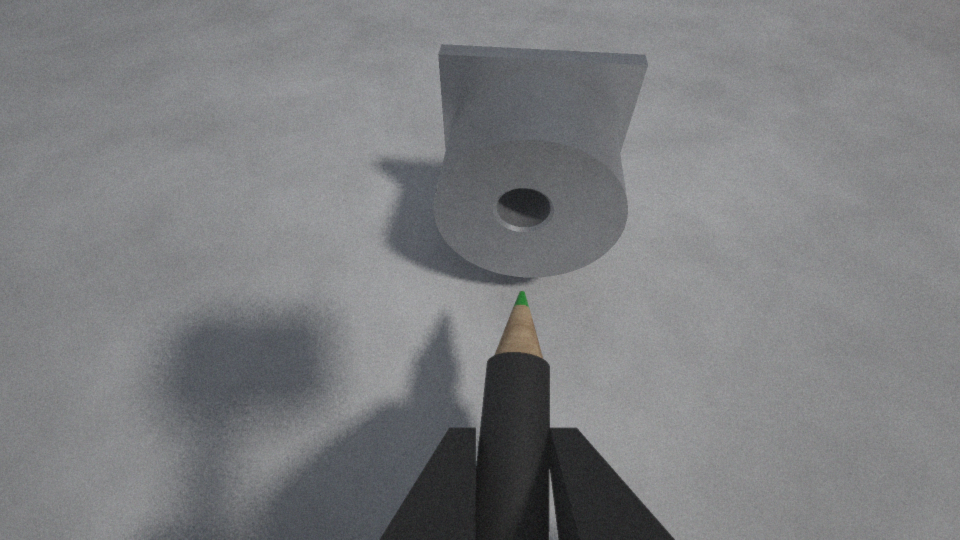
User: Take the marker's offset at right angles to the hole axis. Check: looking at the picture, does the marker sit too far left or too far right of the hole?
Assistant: Too far right
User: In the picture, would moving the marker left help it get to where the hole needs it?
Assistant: Yes
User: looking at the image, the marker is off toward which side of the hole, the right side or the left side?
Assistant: the right side
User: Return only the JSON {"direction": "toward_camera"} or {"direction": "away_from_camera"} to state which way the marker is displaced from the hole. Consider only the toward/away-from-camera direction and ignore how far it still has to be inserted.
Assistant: {"direction": "away_from_camera"}
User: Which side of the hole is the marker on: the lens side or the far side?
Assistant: the far side
